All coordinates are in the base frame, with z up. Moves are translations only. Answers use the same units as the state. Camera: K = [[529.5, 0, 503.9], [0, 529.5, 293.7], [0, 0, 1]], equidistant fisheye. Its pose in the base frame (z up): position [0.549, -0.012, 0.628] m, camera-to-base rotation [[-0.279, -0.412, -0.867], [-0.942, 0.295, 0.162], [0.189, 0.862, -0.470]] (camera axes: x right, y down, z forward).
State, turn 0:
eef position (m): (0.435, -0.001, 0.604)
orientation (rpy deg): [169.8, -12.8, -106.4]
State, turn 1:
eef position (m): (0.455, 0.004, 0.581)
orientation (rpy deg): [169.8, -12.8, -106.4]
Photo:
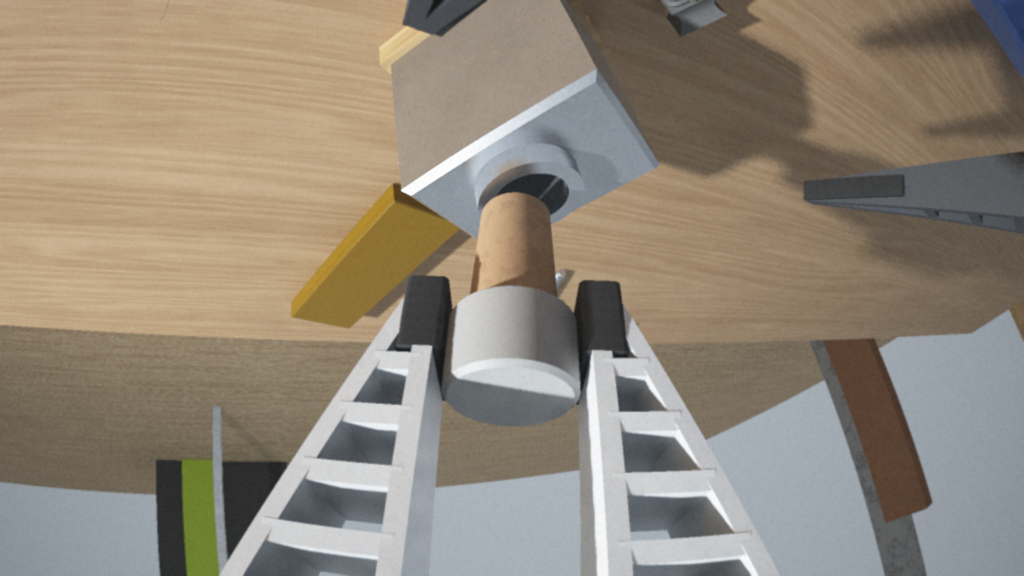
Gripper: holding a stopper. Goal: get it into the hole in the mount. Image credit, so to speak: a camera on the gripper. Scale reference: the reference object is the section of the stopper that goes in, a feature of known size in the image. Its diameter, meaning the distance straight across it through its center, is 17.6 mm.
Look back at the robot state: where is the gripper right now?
(0.455, 0.004, 0.581)

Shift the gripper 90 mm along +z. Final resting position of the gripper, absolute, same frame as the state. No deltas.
(0.455, 0.004, 0.671)

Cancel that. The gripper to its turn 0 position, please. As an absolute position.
(0.435, -0.001, 0.604)
